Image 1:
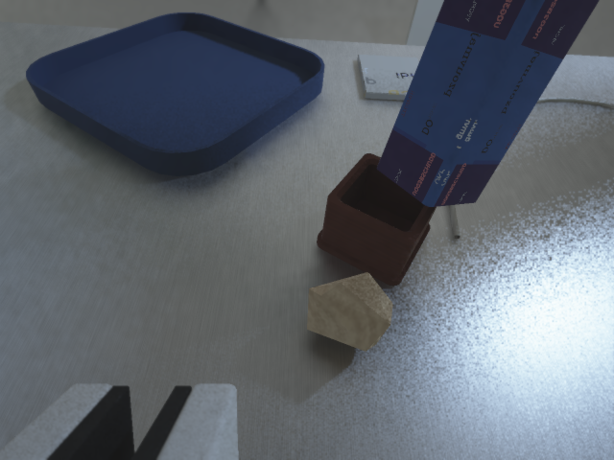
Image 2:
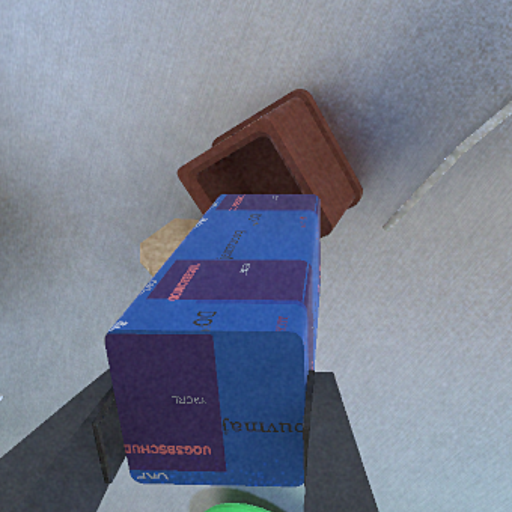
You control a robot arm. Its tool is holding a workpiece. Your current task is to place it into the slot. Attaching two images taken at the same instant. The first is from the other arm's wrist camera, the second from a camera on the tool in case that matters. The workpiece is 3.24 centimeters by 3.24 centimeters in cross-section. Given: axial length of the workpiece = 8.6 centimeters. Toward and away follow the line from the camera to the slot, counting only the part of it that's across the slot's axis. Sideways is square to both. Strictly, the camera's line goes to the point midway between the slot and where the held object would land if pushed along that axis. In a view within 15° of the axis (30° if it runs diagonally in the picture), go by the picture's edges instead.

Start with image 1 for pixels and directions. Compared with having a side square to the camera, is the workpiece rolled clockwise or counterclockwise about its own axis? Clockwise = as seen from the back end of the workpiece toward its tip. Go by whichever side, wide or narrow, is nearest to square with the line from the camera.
clockwise
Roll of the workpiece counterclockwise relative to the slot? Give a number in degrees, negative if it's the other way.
-29.7
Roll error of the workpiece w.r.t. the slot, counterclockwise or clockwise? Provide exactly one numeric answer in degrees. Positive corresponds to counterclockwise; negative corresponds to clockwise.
-29.7
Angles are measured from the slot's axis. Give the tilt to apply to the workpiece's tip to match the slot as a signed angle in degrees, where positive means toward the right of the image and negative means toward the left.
+3.8°
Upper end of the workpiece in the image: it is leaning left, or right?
right
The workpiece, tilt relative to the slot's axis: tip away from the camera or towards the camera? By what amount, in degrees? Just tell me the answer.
towards, 18.6 degrees
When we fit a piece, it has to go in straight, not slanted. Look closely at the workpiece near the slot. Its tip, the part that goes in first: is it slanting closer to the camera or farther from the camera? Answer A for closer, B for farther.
A
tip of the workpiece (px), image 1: [425, 184]
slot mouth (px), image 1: [388, 191]
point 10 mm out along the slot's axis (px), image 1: [394, 174]
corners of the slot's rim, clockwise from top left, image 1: [371, 159], [435, 186], [408, 230], [339, 197]
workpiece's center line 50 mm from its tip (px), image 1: [488, 58]
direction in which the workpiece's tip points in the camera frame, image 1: [-0.24, 0.79, 0.56]
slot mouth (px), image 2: [252, 200]
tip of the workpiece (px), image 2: [270, 243]
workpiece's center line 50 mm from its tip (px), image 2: [245, 314]
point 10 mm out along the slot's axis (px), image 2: [239, 212]
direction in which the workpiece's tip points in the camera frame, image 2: [0.04, -0.39, 0.92]
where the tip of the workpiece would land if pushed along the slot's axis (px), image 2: [281, 230]
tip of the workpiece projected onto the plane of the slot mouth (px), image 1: [418, 199]
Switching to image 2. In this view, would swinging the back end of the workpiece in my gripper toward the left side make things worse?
No
